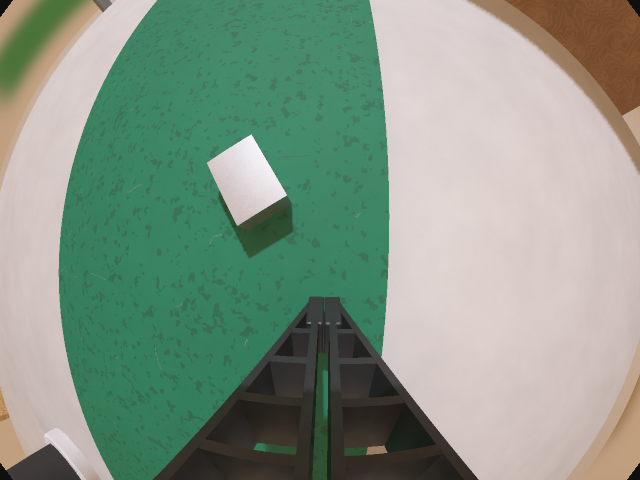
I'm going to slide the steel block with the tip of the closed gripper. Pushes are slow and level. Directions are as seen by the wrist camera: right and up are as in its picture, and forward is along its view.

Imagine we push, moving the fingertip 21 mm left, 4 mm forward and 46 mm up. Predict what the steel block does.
It slides, and turns counterclockwise by about 15° (seen from above).

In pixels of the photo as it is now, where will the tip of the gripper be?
(274, 199)

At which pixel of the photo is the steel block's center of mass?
(249, 182)
